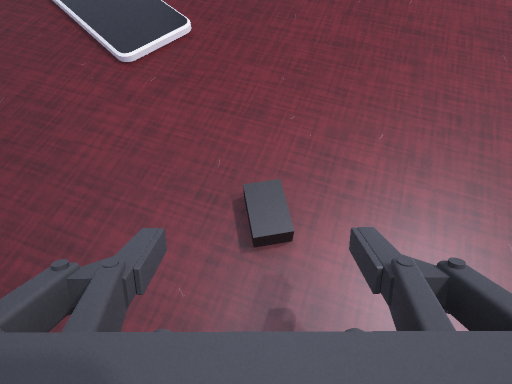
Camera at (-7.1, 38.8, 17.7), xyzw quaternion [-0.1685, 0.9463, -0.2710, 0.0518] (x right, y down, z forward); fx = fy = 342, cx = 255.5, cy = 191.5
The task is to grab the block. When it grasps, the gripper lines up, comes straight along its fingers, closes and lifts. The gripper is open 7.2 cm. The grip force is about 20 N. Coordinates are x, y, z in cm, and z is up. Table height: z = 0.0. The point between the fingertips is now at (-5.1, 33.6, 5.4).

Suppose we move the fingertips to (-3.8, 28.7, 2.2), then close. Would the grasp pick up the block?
No
